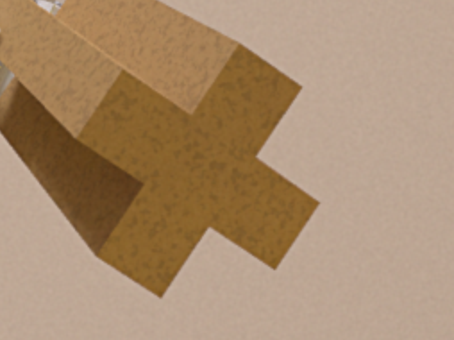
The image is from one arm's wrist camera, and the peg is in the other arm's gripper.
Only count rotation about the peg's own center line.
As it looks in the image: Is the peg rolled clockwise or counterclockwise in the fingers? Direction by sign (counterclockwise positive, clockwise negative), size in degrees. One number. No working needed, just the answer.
-6
